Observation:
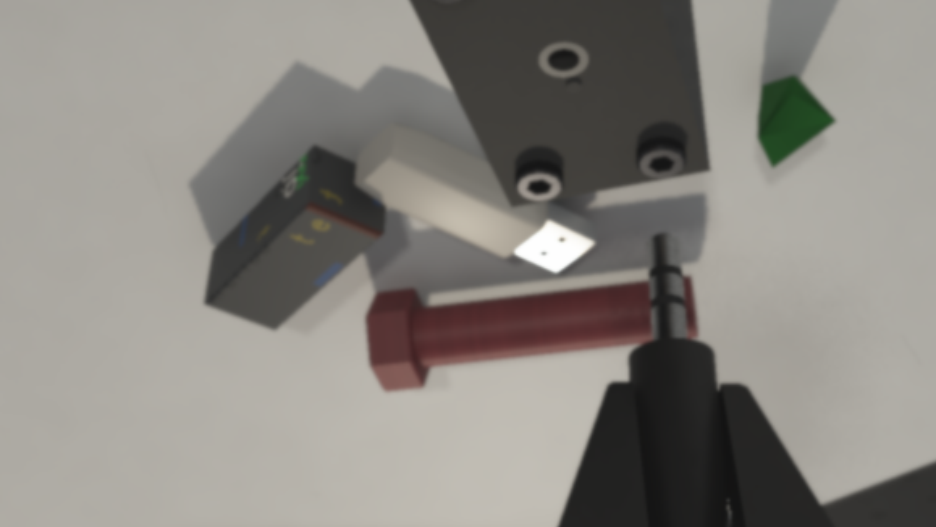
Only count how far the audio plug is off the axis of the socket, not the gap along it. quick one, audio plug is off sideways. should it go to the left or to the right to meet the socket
to the left

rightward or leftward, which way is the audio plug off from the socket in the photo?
rightward

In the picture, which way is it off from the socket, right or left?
right

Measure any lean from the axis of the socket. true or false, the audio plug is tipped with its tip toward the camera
true

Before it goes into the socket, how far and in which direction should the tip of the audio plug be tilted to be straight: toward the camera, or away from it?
5° away from the camera

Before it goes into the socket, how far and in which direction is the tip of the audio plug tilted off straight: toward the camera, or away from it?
5° toward the camera
